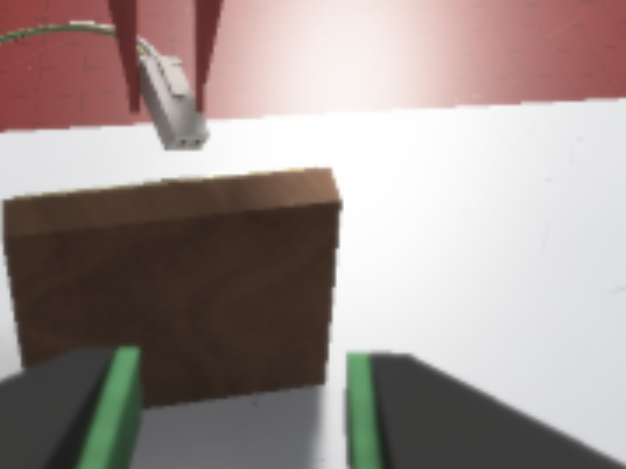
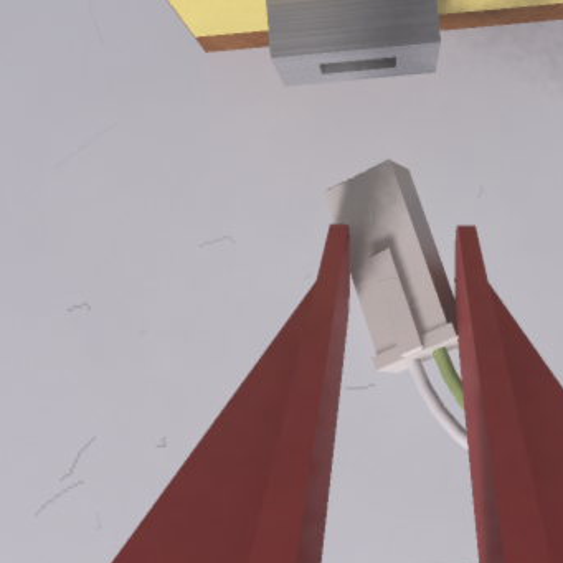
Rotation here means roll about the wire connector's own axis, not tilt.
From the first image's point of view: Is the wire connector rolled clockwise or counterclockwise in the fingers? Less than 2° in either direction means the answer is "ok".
Clockwise
